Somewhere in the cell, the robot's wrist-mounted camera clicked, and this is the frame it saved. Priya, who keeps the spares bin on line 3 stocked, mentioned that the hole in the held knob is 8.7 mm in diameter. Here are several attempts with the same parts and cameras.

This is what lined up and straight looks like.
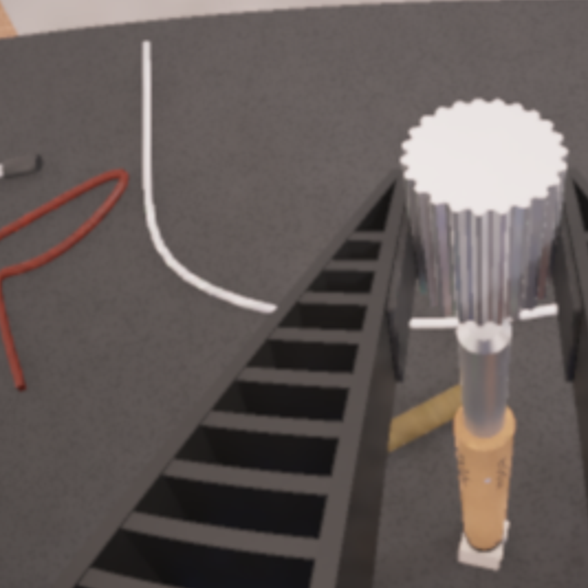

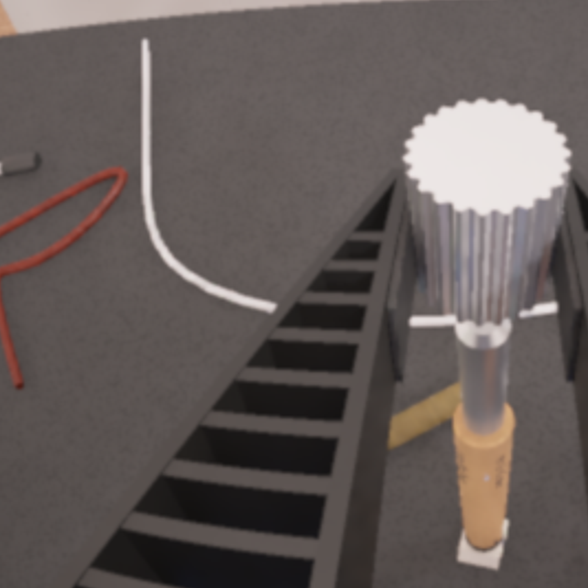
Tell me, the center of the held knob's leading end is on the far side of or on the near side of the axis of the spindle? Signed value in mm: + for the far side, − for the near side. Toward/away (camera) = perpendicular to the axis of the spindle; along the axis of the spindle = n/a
0
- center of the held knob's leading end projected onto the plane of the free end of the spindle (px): (483, 320)

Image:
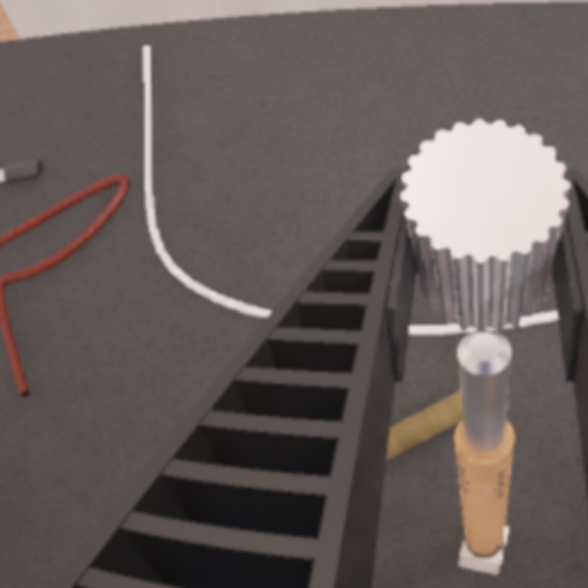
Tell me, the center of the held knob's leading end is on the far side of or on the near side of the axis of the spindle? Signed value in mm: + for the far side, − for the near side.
3
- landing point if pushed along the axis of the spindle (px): (484, 332)

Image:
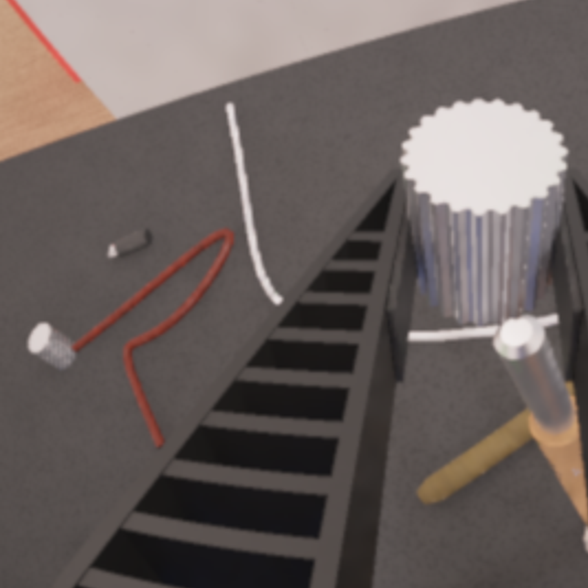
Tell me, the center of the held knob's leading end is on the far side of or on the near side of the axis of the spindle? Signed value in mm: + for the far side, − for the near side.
-2
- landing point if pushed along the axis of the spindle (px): (517, 340)

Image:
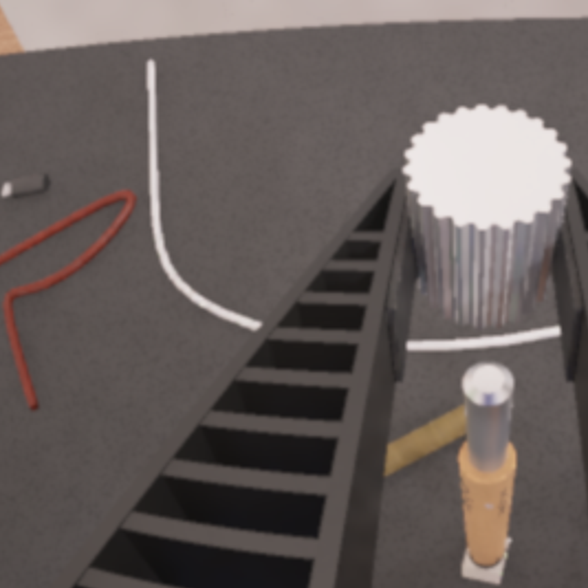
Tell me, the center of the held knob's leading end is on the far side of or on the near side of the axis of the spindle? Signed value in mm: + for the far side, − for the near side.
3
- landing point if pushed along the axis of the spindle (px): (483, 362)

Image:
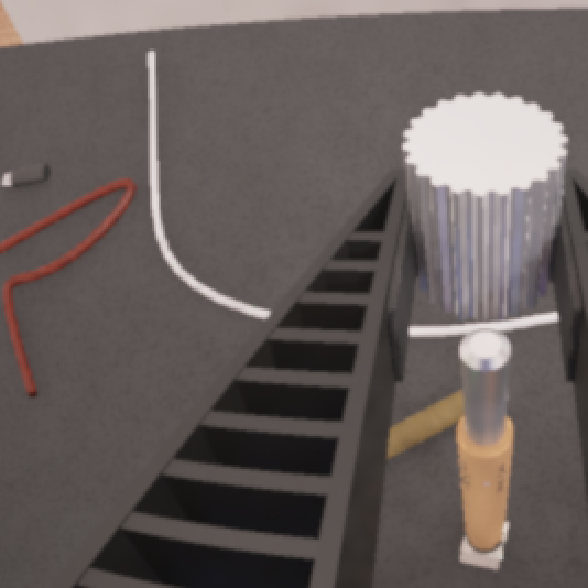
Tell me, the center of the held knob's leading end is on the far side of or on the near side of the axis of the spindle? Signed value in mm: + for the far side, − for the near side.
-2
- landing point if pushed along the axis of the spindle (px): (484, 354)
